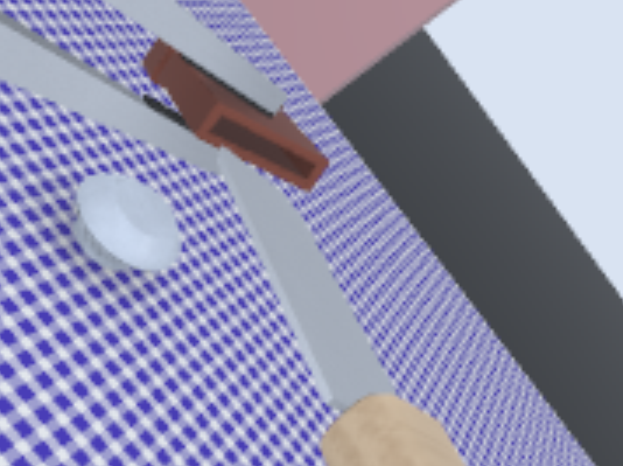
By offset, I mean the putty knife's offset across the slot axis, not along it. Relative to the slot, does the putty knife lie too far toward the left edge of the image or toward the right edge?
It lies too far toward the left edge.
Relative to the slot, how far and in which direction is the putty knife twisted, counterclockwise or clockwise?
It's twisted 12.3° clockwise.
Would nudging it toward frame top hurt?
Yes
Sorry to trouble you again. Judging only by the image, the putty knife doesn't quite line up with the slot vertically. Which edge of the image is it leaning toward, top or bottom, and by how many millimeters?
Top, 9 mm
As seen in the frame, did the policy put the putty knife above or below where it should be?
Above
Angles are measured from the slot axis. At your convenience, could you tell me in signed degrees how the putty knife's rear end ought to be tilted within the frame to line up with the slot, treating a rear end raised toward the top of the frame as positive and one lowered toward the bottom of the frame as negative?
+9.8°
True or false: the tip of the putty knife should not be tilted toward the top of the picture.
True
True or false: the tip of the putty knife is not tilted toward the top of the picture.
False
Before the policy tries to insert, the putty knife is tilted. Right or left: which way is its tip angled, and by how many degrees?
Right, 2.1 degrees
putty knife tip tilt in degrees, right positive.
2.1
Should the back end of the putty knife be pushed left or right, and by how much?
Right, 2.1°
